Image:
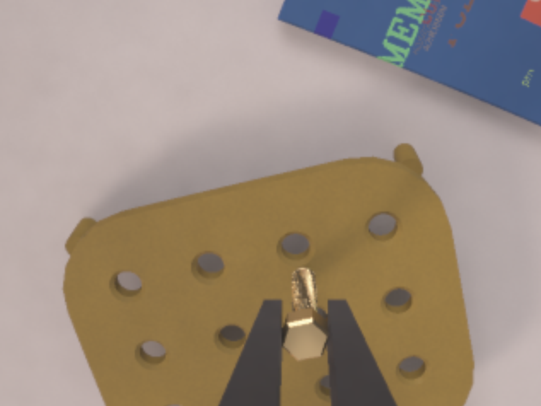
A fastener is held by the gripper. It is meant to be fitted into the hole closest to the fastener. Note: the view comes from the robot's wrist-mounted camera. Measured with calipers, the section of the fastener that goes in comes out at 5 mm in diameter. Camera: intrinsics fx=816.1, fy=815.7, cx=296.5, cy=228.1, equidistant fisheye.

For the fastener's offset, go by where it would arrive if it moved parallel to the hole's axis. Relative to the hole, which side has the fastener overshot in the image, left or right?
Right
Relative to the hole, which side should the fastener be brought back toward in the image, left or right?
Left
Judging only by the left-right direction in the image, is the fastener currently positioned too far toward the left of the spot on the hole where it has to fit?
No
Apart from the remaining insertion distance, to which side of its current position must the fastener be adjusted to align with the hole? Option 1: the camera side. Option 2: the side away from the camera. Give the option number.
1
